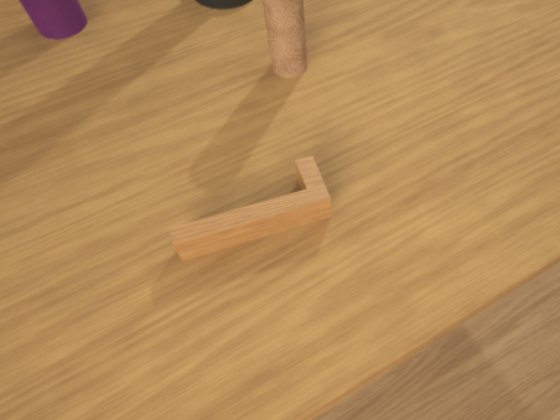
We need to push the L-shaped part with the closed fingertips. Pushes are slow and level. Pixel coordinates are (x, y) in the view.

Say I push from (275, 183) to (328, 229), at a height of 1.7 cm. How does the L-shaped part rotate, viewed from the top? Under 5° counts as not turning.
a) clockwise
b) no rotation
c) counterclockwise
a
